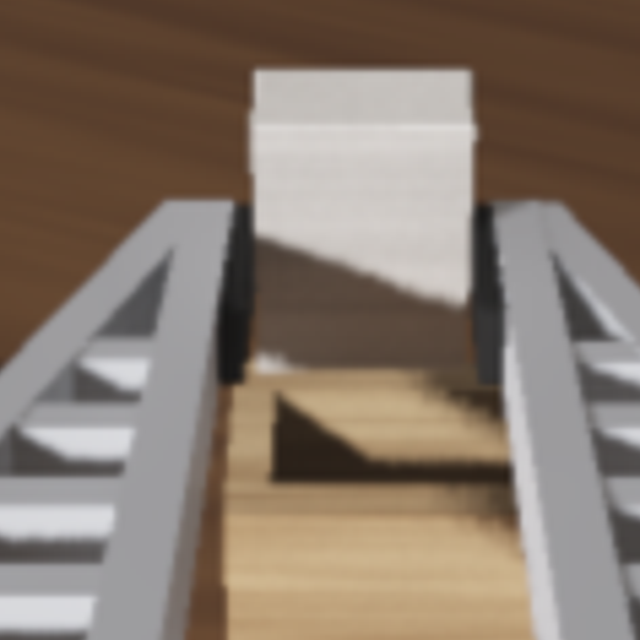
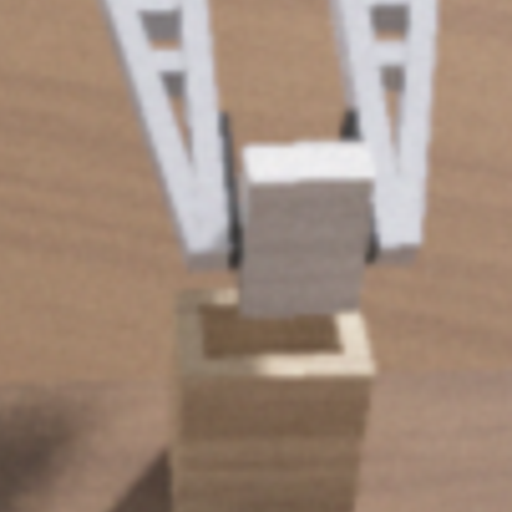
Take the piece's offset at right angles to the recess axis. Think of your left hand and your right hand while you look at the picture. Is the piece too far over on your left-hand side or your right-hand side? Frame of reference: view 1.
It's too far over on the left-hand side.
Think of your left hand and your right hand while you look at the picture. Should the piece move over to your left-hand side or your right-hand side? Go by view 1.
It should move over to the right-hand side.
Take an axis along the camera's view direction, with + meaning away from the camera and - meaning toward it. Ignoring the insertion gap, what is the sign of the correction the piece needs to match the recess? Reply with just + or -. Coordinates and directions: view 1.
-
